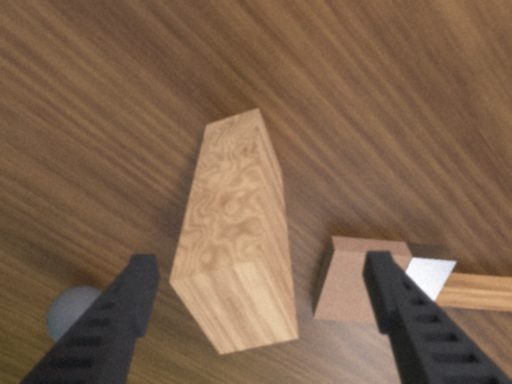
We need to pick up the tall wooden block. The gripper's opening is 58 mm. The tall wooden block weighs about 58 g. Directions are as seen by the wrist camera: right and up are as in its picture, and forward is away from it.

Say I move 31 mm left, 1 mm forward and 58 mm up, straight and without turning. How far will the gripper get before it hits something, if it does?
All the way

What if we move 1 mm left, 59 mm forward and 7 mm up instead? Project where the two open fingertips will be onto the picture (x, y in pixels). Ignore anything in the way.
[189, 223] and [323, 221]

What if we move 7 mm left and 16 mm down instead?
[135, 322] and [340, 320]

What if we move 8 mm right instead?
[187, 266] and [392, 263]

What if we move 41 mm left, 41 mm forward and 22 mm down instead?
[78, 303] and [228, 301]

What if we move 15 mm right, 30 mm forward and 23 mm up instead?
[220, 186] and [381, 183]
